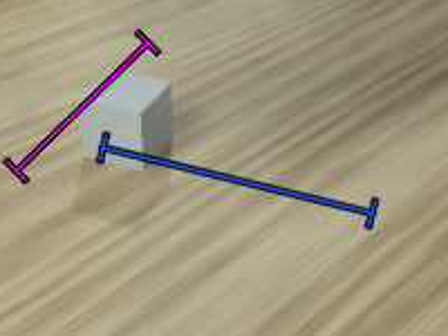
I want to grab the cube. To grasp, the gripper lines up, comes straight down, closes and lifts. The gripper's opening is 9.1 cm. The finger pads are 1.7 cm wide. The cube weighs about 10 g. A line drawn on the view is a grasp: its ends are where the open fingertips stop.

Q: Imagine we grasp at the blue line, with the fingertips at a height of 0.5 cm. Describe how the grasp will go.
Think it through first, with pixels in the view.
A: Open fingertips: (103, 147) and (371, 213)
Way in: a finger hits the cube at (111, 92).
Answer: A finger hits the cube on the way in.
